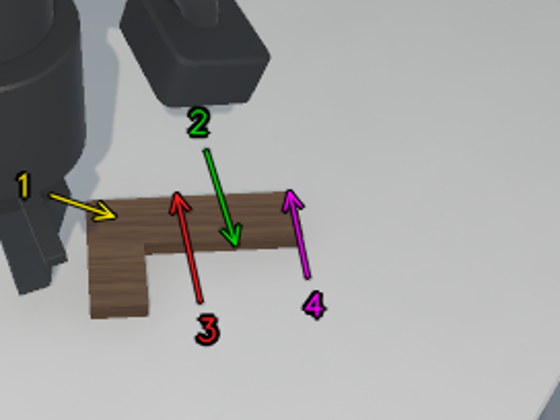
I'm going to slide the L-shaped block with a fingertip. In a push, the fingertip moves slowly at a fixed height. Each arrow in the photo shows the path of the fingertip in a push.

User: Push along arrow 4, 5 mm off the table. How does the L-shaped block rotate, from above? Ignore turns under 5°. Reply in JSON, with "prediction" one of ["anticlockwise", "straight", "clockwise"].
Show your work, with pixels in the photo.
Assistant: The push goes from [307, 277] to [289, 192].
In the photo, it goes mostly up.
The center of mass is at [174, 237].
The push's line passes right of the center of mass.
Pushing up, right of the center of mass, turns it counterclockwise.
Answer: {"prediction": "anticlockwise"}
